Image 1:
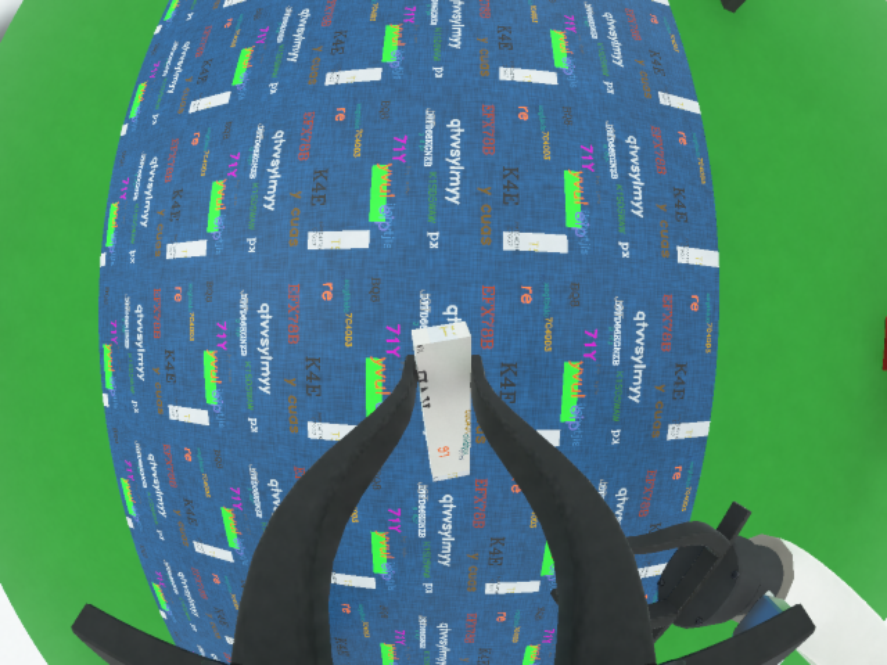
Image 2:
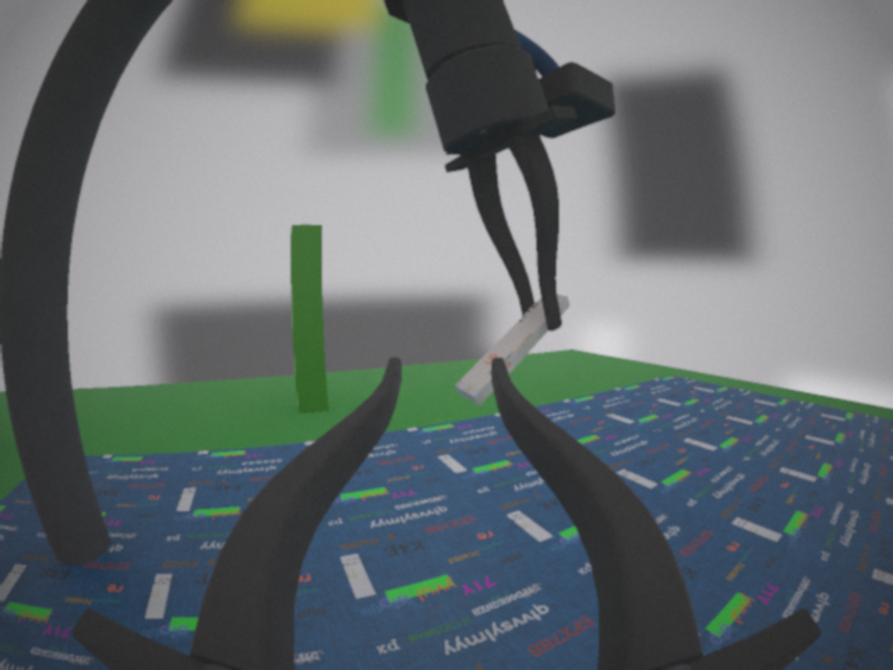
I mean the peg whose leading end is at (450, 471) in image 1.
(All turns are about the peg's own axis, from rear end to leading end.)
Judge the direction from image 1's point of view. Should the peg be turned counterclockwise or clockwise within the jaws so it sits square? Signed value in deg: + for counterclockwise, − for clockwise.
-11.5

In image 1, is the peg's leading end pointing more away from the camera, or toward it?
away

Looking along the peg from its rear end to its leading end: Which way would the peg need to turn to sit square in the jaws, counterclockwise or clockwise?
clockwise
